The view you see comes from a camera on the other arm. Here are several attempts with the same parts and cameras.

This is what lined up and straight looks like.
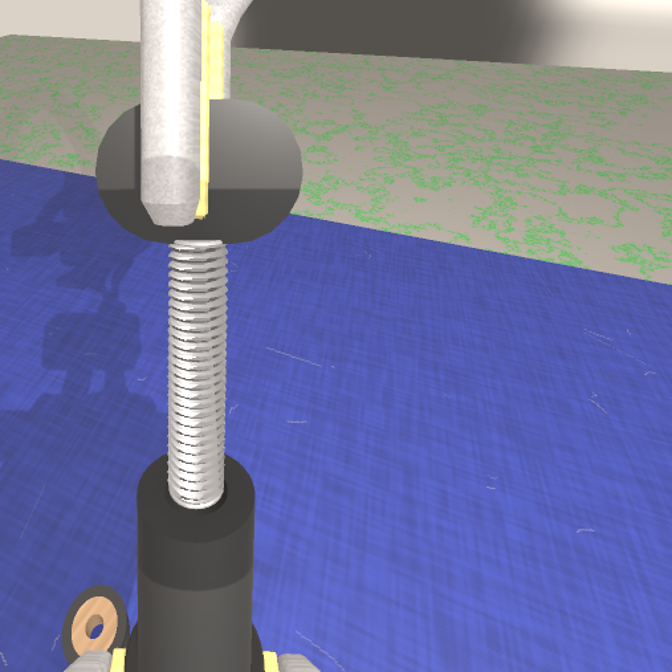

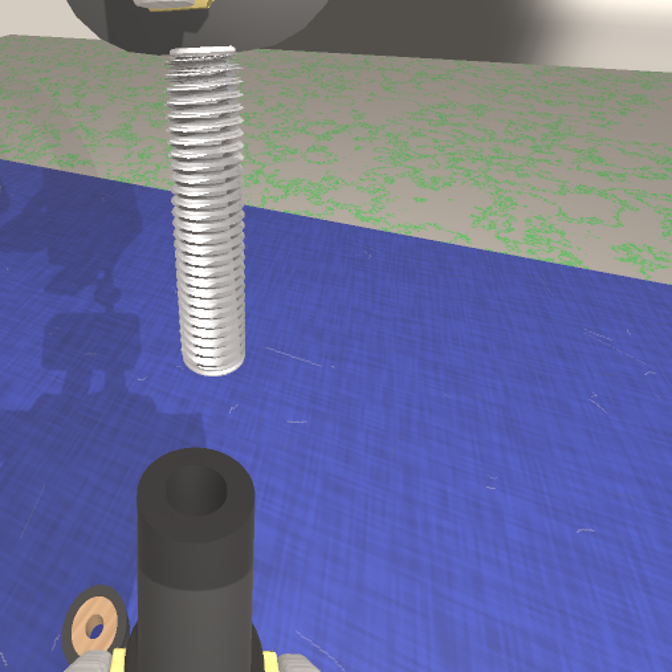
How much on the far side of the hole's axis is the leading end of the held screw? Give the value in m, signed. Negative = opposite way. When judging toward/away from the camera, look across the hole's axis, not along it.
-0.003
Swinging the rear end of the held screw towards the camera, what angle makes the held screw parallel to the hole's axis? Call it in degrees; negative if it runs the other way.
-12
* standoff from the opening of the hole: 0.017 m

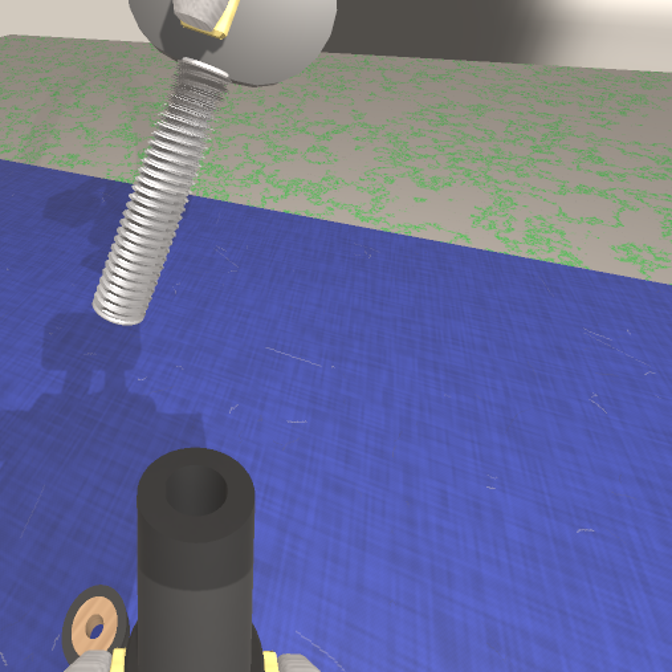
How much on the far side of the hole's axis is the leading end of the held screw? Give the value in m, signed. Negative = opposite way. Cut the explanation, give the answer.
+0.004
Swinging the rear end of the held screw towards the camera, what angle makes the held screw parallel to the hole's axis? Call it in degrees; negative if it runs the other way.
-7
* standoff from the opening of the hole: 0.018 m
